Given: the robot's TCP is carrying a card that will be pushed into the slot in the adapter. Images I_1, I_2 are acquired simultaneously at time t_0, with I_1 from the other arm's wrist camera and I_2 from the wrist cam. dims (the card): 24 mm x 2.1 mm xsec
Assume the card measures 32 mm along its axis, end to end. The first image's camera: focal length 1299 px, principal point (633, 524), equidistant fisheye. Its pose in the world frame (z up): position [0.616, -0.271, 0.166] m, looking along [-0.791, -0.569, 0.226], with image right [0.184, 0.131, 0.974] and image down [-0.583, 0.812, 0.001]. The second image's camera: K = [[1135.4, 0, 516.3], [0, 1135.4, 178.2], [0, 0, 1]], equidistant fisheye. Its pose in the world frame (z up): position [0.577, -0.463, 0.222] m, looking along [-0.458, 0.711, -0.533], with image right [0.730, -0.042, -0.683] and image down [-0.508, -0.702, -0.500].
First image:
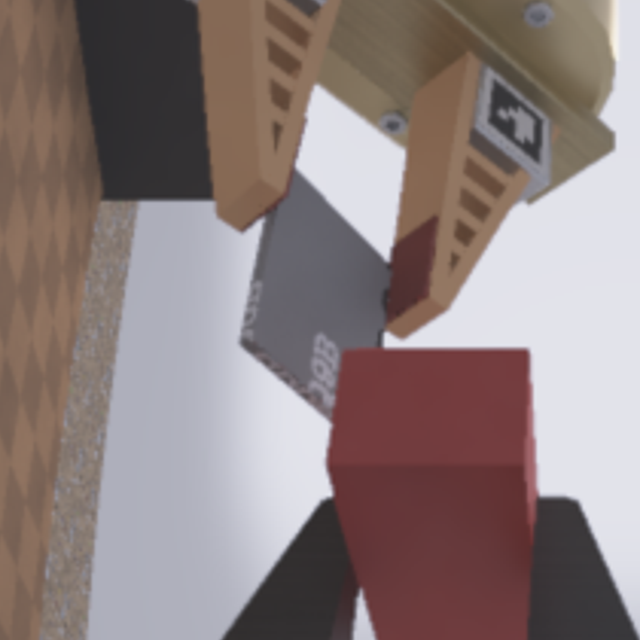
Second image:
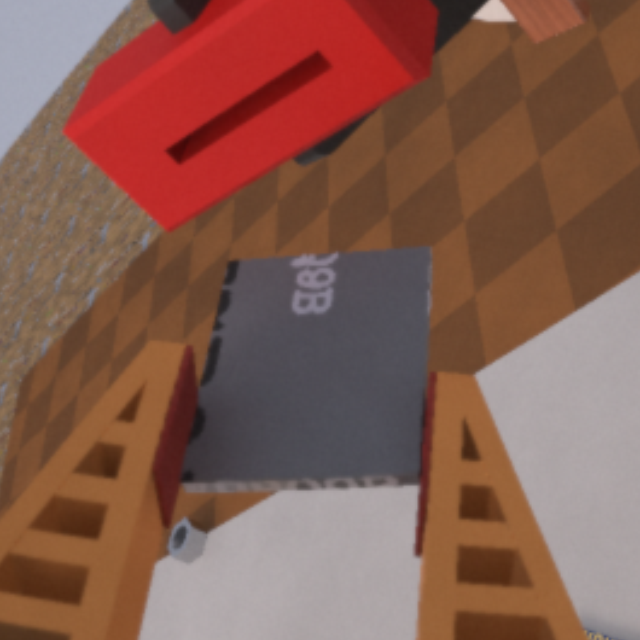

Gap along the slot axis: 8.9 mm
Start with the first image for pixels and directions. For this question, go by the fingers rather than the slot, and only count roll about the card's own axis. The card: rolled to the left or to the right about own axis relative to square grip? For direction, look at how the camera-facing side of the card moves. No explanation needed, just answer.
Right
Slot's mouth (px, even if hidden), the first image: (446, 454)
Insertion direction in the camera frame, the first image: [0.01, 0.83, -0.55]
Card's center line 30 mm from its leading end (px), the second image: (300, 468)
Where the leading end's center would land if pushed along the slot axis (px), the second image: (338, 210)
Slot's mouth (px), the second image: (245, 110)
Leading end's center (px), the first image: (308, 397)
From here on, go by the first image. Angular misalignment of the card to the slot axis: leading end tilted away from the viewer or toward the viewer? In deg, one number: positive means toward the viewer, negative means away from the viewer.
0
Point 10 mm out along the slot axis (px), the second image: (227, 162)
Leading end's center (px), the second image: (329, 259)
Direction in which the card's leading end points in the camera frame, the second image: [-0.02, -0.63, 0.77]
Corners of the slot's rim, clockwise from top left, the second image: (164, 150), (318, 49), (333, 67), (179, 165)
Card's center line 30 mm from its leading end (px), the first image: (334, 226)
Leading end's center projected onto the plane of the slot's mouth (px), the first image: (298, 456)
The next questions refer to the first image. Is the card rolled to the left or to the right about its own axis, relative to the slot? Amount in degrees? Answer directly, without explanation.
Left, 29 degrees
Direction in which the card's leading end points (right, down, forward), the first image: [0.04, 0.84, -0.55]
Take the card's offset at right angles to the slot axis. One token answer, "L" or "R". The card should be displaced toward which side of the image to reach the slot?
R
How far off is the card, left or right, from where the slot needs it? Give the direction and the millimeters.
17.2 mm left
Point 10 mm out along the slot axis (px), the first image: (452, 388)
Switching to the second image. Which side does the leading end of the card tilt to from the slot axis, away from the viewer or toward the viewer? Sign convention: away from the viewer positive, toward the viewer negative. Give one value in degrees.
-1
